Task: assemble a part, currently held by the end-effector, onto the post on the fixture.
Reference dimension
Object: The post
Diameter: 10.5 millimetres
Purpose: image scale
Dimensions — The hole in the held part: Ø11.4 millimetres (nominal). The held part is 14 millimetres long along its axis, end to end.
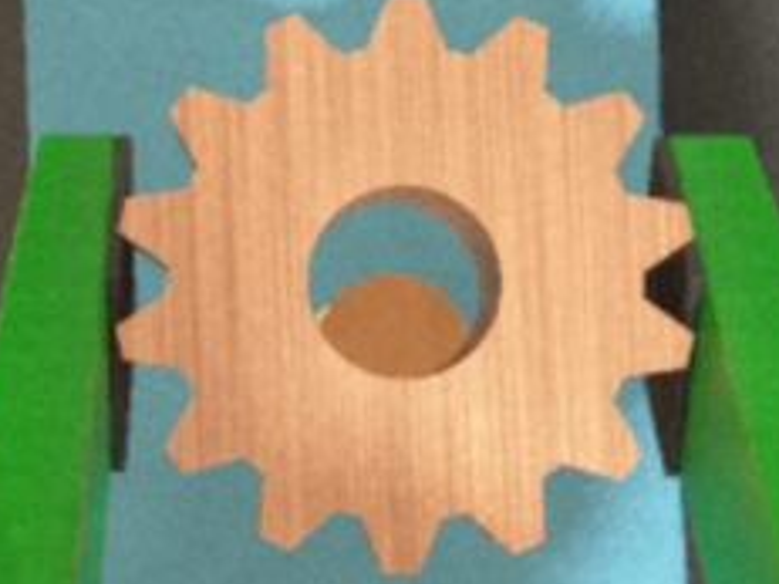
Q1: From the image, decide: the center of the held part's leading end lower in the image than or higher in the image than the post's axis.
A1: higher
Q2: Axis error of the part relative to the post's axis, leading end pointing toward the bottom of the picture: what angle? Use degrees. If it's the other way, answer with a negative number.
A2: 0
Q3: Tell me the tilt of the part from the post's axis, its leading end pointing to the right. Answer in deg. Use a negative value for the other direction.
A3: 0
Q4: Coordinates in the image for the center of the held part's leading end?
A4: (390, 292)
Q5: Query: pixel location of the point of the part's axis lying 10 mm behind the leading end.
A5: (399, 285)
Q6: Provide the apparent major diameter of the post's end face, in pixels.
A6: 157 px
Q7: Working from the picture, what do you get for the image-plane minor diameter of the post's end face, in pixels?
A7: 155 px
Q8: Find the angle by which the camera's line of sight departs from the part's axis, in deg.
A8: 4 deg
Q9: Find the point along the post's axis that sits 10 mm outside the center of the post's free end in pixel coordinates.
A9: (401, 349)
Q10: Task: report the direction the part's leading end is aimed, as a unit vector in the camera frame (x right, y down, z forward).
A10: [0.04, 0.05, 1.00]
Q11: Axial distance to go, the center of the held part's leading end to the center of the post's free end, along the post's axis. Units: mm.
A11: Can't tell exactly from nearly end-on: roughly 1 to 19 mm. A look from the side would settle it.
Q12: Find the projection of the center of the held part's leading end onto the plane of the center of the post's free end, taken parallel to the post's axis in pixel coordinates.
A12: (383, 297)
